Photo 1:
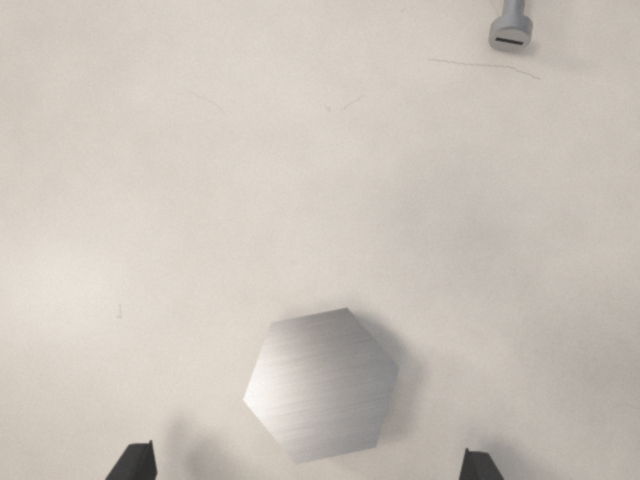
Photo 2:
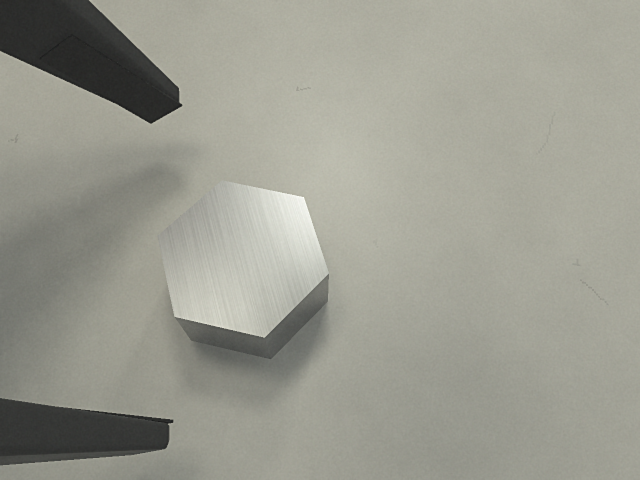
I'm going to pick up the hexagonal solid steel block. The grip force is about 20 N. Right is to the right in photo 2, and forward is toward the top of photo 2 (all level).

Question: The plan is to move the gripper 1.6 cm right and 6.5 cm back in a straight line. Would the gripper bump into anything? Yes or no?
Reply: Yes
